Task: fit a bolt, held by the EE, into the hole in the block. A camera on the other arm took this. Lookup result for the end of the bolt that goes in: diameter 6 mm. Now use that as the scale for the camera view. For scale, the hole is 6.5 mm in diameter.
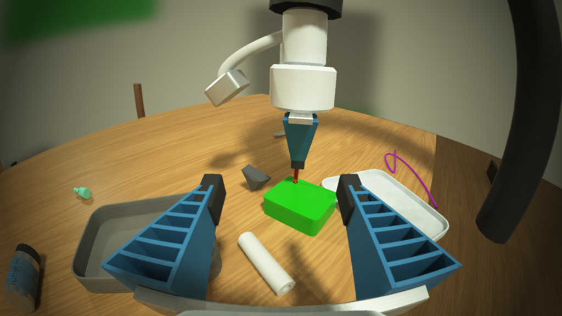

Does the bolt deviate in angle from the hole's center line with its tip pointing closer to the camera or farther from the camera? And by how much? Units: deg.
Hard to tell from this view: probably between 23° closer and 9° farther. A closer look or another angle would help.
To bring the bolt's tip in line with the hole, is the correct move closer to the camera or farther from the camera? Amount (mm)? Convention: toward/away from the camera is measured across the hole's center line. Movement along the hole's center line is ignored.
Unclear from this view: somewhere between 2 mm closer and 8 mm farther. I'd look again from closer, or from another side.
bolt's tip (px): [295, 181]
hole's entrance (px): [295, 182]
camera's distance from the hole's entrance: 26.6 cm
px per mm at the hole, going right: 0.8
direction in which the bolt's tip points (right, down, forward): [-0.03, 0.90, 0.44]
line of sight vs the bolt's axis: 58°
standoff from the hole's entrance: 1 mm
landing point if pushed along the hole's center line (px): [295, 182]
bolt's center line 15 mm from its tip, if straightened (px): [296, 171]
